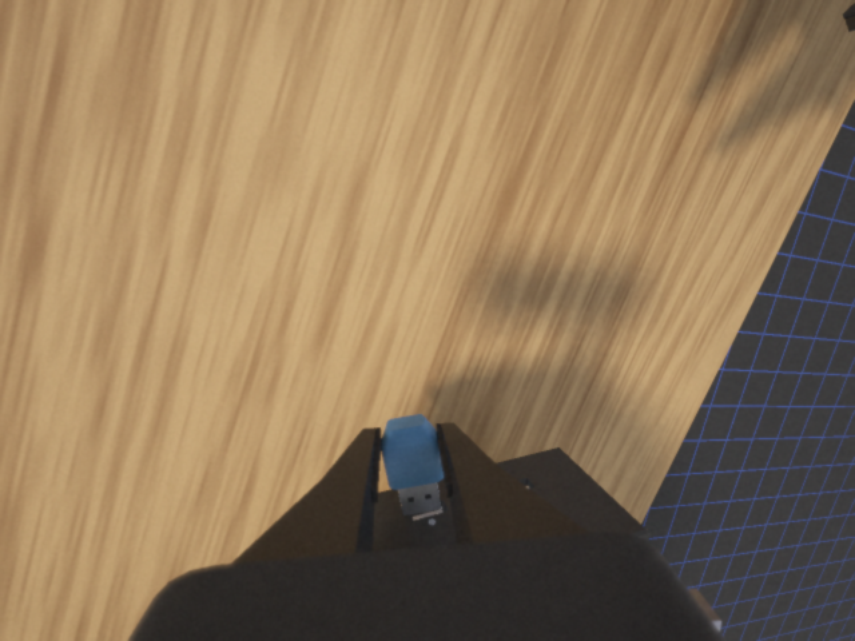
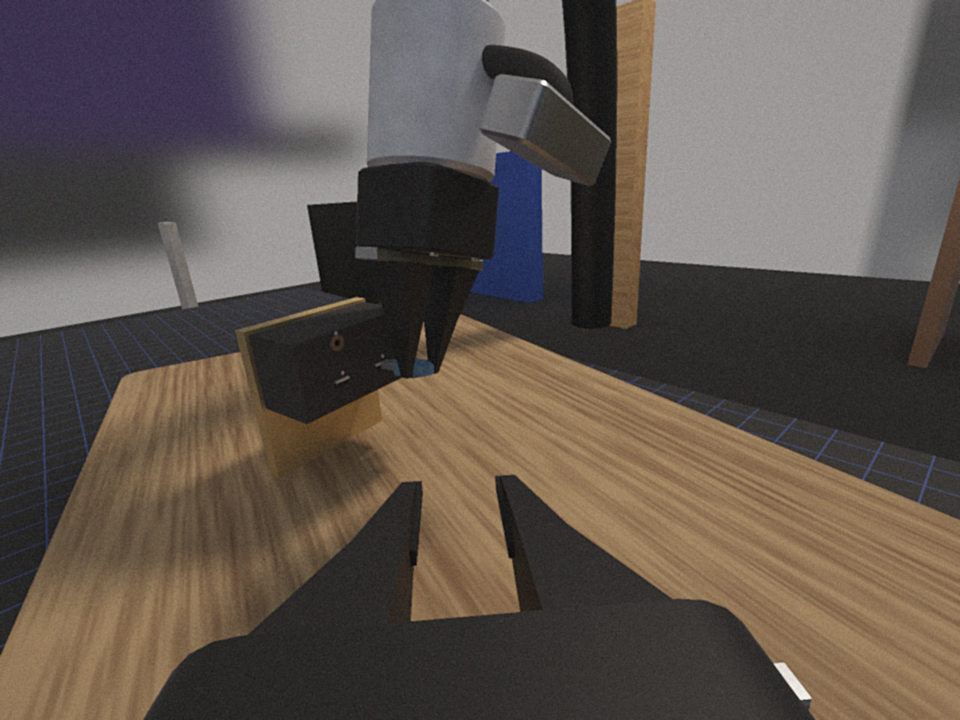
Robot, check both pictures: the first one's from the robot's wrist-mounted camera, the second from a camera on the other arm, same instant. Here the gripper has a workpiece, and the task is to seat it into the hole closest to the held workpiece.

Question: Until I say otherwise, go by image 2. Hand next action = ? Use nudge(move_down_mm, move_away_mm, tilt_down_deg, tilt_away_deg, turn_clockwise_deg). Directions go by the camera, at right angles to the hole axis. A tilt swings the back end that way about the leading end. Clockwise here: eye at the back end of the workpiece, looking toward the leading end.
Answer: nudge(0.9, -1.3, 3, -4, -12)
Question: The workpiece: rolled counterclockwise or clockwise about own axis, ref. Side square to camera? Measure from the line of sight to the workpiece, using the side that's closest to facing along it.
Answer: counterclockwise
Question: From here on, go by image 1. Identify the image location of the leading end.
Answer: (421, 507)
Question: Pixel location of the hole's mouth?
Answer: (427, 510)
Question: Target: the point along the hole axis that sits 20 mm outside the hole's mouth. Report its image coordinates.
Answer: (422, 455)
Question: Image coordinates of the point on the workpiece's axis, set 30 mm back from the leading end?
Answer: (406, 425)
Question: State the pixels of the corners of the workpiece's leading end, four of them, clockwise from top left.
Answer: (402, 505), (440, 499), (441, 509), (403, 516)
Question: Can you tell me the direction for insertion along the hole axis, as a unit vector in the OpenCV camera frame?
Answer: [0.06, 0.95, 0.29]
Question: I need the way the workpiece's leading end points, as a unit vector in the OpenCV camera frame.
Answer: [0.15, 0.94, 0.32]
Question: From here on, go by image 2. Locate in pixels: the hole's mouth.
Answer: (383, 364)
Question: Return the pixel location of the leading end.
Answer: (387, 363)
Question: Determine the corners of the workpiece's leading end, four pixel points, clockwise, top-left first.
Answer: (380, 361), (393, 358), (393, 366), (380, 368)
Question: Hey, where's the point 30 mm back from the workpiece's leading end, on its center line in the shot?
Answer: (426, 370)
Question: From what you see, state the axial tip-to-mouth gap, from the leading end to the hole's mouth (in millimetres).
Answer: 2 mm
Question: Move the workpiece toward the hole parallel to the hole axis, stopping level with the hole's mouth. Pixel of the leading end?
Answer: (385, 363)
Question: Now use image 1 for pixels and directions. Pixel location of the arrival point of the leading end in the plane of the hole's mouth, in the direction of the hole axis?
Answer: (422, 512)
